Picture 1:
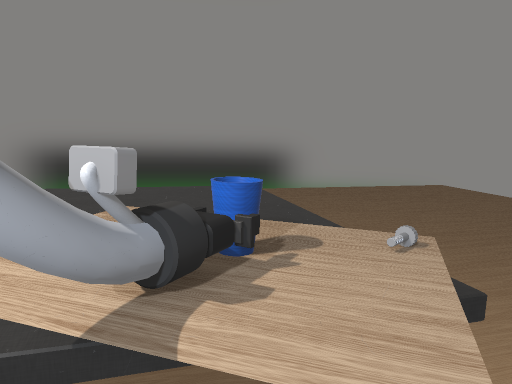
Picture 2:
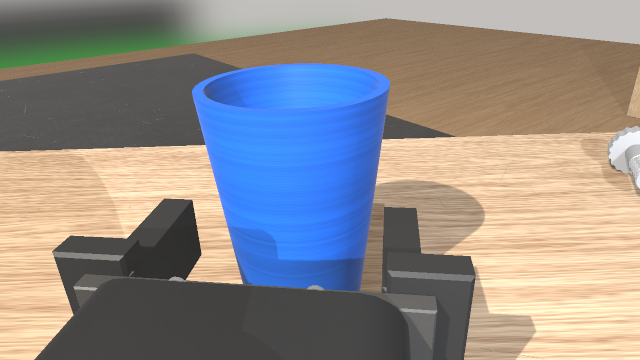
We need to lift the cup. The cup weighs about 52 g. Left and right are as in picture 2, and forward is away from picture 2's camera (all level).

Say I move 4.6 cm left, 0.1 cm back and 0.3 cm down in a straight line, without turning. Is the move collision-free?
No
